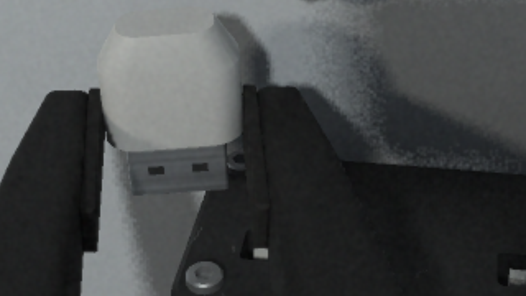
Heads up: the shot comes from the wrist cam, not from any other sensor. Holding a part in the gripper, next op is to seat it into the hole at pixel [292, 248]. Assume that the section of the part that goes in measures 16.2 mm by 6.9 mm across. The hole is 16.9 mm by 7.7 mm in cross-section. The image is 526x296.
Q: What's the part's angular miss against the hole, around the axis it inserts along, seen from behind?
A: 15 degrees counterclockwise
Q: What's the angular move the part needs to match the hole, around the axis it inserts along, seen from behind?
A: 15 degrees clockwise
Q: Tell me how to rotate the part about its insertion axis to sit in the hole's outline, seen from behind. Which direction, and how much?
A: Clockwise, 15 degrees
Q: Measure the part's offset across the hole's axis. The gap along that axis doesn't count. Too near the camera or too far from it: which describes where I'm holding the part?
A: Too far from it.
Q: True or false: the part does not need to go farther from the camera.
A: True
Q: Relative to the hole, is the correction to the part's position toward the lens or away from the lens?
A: Toward the lens
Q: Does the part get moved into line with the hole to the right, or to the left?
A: right
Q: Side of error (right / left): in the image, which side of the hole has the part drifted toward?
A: Left
